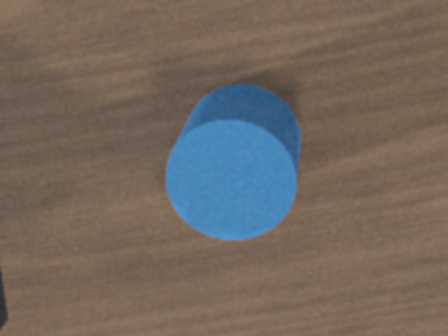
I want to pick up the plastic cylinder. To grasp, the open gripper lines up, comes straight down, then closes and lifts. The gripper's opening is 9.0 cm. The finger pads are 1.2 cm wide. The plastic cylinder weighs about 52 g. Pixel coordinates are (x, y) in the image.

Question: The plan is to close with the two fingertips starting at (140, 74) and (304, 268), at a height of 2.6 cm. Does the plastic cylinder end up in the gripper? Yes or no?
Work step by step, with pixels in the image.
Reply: Way in: clear.
The fingers overlap it by 1.5 cm from their tips.
Width at the pads: 4.2 cm
Once gripped, the pads press on it head-on.
Weight: about 52 g
Center of mass: (237, 158), 0.5 cm horizontally from the middle of where it's gripped
The pads can hold that.
Answer: Yes
